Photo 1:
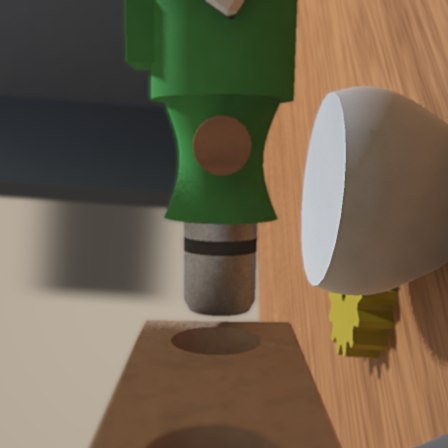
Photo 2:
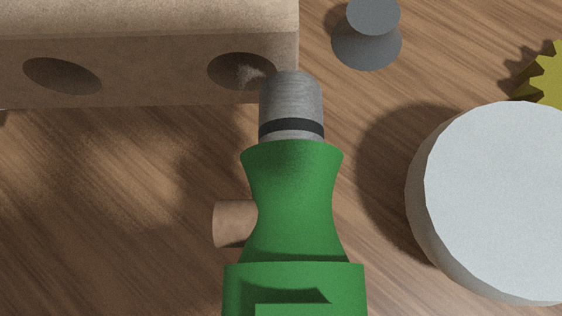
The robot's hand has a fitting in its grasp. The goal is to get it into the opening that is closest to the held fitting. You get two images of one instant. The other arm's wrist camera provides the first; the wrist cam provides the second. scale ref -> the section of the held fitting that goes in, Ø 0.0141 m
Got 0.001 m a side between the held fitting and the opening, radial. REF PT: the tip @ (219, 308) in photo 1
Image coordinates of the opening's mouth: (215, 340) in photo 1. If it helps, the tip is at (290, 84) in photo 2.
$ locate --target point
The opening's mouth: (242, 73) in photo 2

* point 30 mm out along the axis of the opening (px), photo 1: (218, 171)
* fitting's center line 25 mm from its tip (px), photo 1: (221, 179)
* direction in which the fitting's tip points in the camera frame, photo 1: [-0.01, 0.98, 0.19]
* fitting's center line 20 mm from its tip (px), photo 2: (291, 168)
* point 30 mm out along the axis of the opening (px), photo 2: (238, 201)
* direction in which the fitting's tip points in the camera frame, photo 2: [-0.01, -0.94, 0.34]
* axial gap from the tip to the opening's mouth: 3 mm
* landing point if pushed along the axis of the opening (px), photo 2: (290, 73)
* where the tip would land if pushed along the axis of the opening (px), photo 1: (219, 322)
